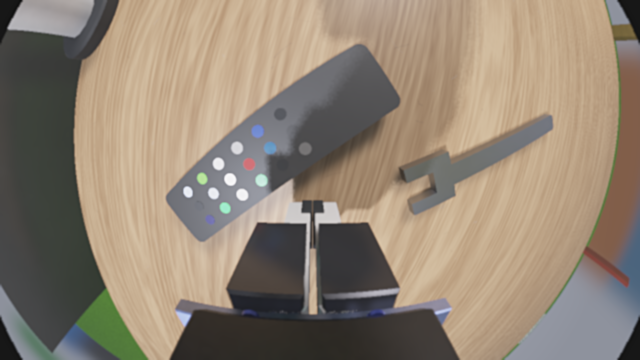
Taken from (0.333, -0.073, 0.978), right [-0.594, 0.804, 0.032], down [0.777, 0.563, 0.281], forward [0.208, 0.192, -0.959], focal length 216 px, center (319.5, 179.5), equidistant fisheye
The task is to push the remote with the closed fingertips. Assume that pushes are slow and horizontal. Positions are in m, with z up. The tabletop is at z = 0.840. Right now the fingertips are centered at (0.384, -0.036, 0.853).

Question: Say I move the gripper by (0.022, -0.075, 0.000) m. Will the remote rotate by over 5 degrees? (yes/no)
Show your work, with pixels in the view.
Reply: The push goes from (312, 218) to (201, 179).
In the view, it goes mostly left.
The center of mass is at (267, 149).
The push's line passes below the center of mass.
Pushing left, below the center of mass, turns it clockwise.
Answer: yes

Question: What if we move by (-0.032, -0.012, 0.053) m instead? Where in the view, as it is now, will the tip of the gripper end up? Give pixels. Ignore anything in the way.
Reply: (338, 201)

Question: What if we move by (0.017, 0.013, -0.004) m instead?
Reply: (313, 242)
